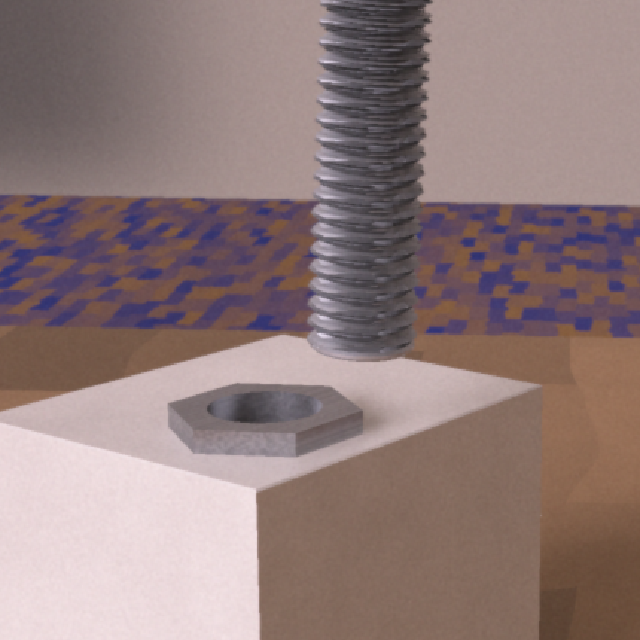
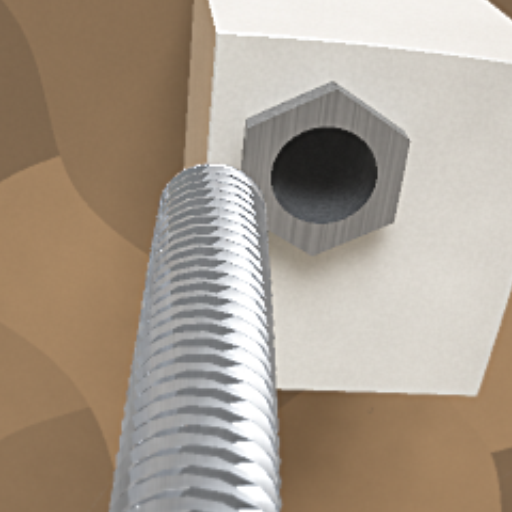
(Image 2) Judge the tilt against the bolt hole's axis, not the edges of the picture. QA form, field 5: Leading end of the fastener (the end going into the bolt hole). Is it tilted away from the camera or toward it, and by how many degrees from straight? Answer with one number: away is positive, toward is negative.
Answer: 2°
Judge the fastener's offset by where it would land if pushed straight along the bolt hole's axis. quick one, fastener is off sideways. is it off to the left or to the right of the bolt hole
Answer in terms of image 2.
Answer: to the left
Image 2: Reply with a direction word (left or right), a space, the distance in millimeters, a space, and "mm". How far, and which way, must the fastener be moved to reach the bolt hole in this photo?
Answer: right 17.9 mm
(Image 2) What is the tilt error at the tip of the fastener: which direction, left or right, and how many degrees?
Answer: Right, 4°
